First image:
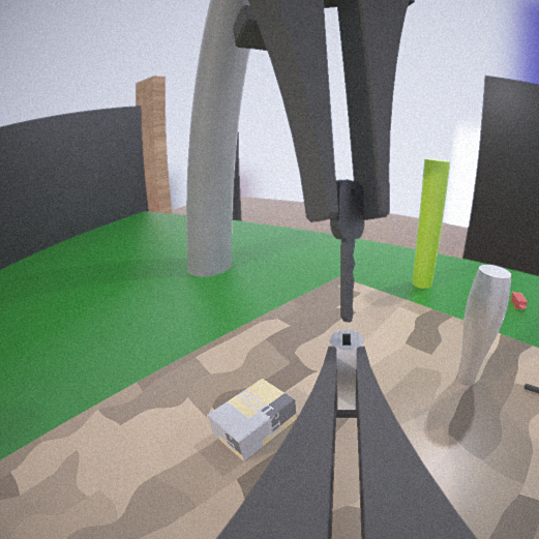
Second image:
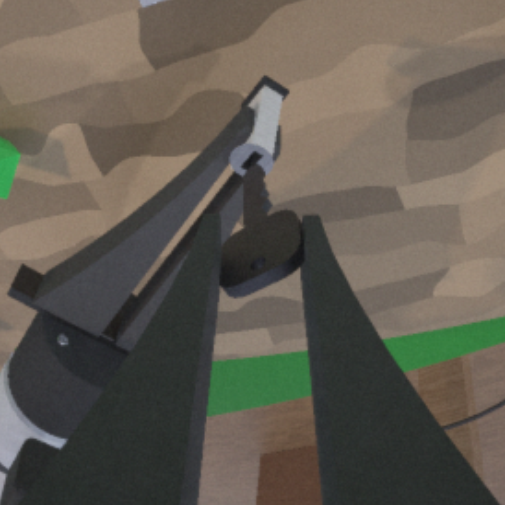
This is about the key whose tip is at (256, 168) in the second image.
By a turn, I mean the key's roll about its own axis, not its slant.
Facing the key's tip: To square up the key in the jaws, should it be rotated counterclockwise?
yes

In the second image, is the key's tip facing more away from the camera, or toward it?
away

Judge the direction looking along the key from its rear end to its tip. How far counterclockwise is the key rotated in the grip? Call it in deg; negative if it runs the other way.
+30

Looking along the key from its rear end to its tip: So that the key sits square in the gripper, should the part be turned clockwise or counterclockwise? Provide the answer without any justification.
clockwise

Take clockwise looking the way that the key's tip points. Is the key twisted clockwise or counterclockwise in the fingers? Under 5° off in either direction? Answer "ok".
counterclockwise
